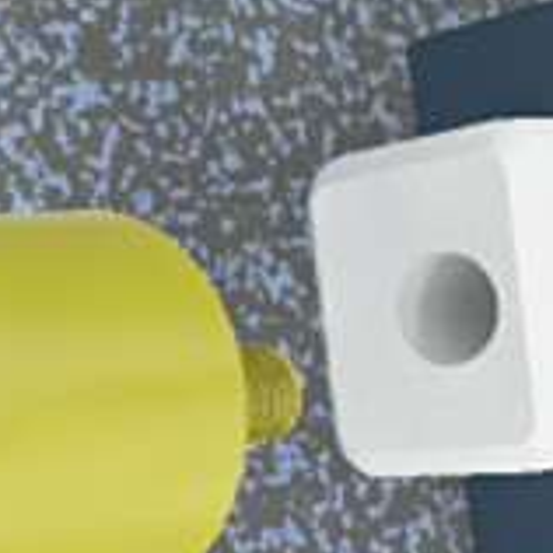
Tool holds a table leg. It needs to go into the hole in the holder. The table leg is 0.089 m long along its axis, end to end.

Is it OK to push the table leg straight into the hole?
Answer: Not yet. Swing the table leg's rear end 3 degrees down in the image, pivoting on its tip. Move the table leg 0.47 cm up in the image and 0.36 cm towards the camera. Then slide it straight in.
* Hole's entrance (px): [445, 309]
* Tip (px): [261, 393]
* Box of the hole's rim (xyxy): [395, 251, 498, 366]
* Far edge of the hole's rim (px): [396, 316]
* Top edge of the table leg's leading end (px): [256, 344]
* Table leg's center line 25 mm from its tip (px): [17, 413]
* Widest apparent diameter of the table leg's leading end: 99 px
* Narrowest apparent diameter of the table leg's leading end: 79 px
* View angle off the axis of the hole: 35 degrees
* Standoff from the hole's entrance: 1.86 cm
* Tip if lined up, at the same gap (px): [291, 327]
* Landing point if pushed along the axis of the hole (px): [415, 371]
